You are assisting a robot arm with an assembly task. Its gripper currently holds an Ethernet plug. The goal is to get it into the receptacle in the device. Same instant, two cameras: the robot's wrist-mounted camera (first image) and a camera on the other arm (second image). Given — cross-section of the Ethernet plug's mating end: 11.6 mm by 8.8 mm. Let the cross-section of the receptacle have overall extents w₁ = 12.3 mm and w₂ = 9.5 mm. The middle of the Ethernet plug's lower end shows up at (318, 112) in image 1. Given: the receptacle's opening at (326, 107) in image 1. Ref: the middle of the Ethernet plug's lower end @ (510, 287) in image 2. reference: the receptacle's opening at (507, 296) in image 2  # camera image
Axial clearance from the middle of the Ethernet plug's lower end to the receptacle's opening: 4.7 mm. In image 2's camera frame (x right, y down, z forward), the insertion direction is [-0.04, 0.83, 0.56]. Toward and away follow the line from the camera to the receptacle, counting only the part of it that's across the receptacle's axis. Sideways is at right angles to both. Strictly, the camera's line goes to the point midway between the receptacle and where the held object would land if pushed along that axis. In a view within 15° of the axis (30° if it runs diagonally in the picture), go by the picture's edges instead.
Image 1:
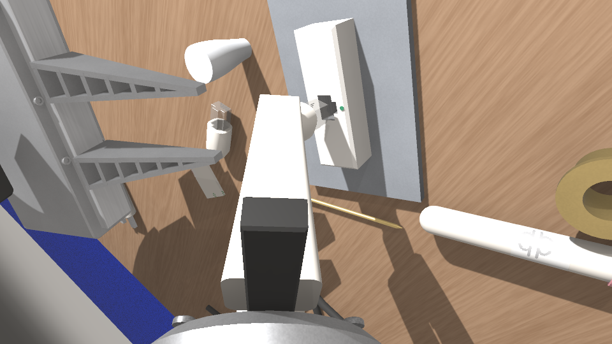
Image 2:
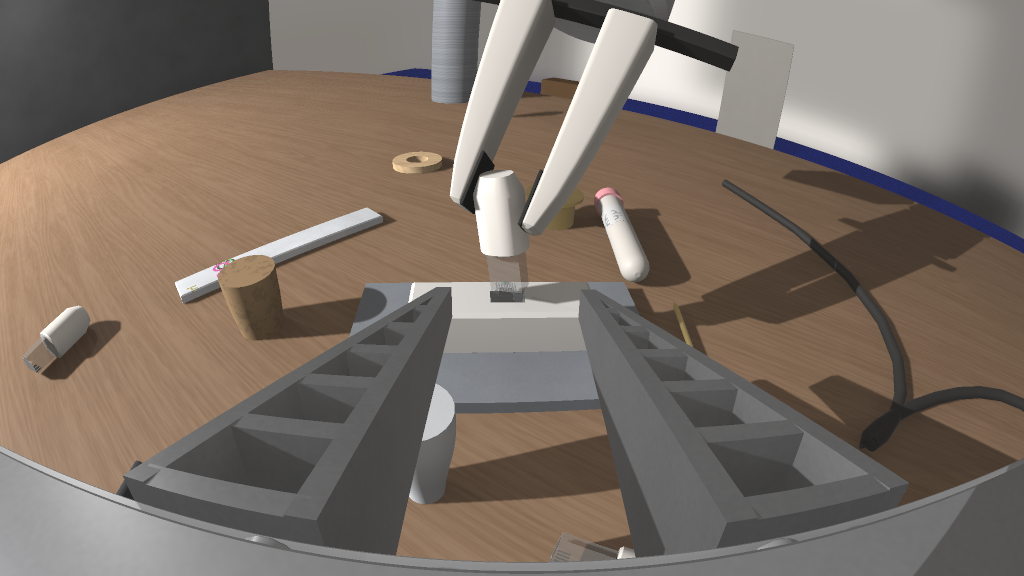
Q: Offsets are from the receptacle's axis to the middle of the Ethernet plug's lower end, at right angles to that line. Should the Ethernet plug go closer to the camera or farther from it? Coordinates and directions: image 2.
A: Farther
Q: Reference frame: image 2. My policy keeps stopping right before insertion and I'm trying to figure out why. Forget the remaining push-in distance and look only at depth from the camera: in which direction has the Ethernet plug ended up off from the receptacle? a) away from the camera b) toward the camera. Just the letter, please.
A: b
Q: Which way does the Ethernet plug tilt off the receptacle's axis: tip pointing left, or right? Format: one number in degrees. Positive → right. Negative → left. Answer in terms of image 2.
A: 9
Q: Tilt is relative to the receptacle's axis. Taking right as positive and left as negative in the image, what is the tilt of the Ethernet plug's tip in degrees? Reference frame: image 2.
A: 9°
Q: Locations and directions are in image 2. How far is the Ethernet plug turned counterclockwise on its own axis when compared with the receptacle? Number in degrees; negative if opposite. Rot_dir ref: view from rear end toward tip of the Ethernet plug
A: -26
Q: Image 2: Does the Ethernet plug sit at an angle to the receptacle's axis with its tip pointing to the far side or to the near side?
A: near side
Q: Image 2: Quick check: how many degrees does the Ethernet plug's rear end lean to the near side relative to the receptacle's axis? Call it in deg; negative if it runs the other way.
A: -5
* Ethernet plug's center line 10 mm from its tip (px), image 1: (307, 118)
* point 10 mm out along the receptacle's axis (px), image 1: (314, 115)
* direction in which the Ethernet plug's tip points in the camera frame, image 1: [0.49, -0.35, 0.80]
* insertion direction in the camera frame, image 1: [0.55, -0.47, 0.69]
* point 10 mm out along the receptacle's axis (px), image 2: (508, 272)
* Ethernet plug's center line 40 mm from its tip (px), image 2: (496, 177)
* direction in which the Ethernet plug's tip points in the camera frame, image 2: [0.10, 0.87, 0.47]
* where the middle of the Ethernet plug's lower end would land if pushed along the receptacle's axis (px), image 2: (509, 298)
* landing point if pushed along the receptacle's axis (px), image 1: (323, 109)
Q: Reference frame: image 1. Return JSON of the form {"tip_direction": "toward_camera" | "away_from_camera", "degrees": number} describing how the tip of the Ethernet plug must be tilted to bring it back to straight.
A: {"tip_direction": "toward_camera", "degrees": 9}
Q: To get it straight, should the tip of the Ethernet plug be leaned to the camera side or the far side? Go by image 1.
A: Lean it 9° to the camera side.
